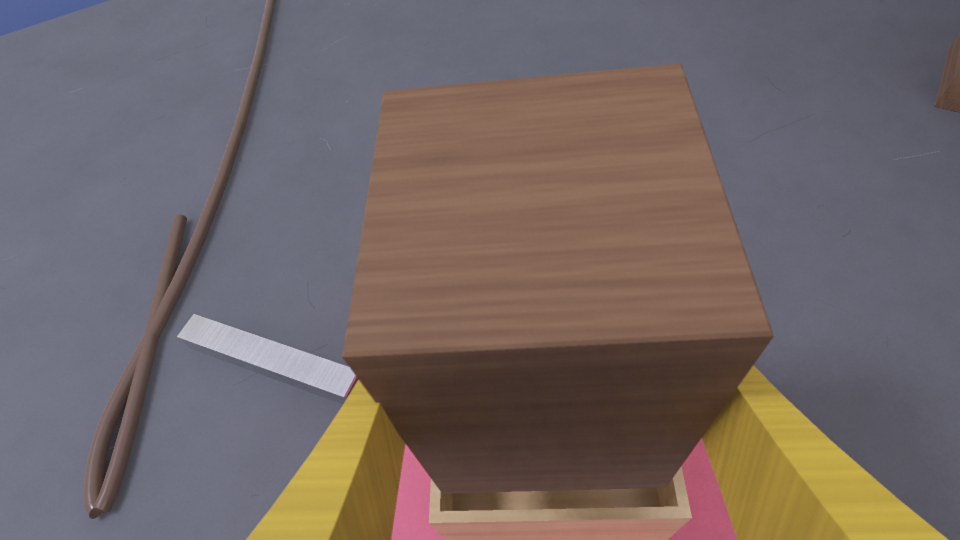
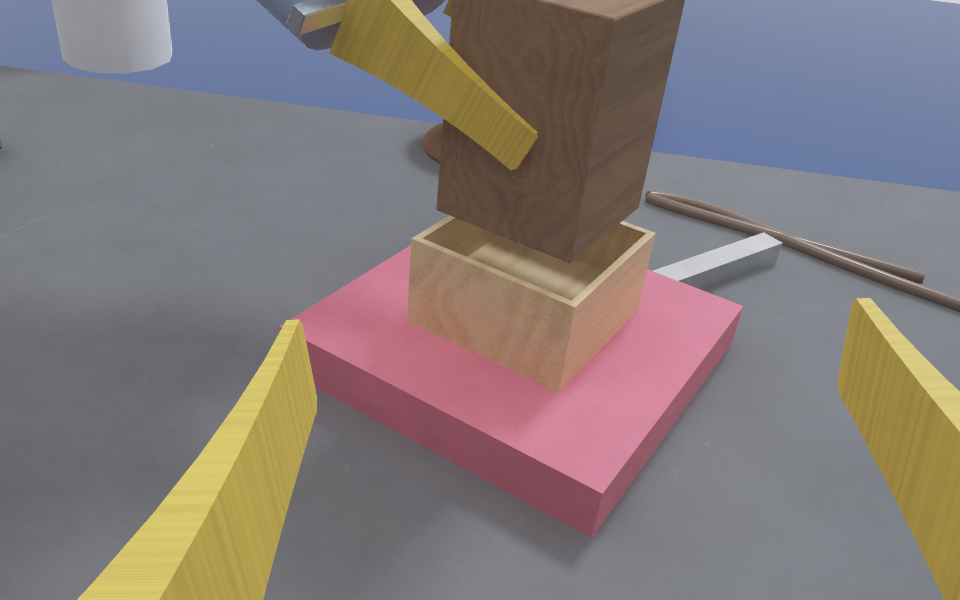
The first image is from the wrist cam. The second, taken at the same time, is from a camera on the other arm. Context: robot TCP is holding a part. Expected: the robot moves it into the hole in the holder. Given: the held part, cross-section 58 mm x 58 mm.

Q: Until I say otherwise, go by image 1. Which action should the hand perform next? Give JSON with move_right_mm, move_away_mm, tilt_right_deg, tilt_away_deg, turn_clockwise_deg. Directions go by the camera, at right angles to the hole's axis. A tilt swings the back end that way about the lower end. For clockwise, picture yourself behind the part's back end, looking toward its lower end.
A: {"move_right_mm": 1.2, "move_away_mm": 1.3, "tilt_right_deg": 1, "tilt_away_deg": 0, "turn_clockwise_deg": 0}
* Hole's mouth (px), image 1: (548, 395)
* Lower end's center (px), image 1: (544, 386)
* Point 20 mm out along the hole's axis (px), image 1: (548, 368)
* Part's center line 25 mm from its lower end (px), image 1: (543, 348)
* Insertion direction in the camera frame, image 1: [0.10, 0.56, 0.82]
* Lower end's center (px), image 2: (540, 209)
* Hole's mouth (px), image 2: (537, 235)
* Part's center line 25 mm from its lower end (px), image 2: (549, 150)
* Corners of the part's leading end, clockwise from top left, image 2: (436, 210), (515, 165), (638, 208), (570, 264)
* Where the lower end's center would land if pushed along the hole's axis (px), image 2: (536, 233)
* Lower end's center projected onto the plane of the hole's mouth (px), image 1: (544, 399)

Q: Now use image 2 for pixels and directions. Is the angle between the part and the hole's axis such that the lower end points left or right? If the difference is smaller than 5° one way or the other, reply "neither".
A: neither
